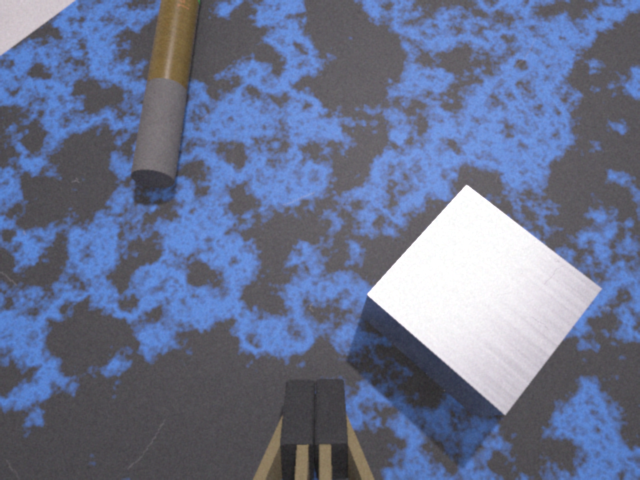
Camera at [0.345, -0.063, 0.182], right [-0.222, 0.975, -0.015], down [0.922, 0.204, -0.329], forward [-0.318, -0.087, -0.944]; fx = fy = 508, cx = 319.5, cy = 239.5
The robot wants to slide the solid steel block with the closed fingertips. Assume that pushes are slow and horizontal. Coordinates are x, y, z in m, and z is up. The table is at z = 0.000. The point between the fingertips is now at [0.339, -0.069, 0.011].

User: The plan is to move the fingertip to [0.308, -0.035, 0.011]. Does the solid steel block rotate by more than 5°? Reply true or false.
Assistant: false

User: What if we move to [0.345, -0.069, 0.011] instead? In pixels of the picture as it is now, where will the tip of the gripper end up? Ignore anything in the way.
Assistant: [311, 413]
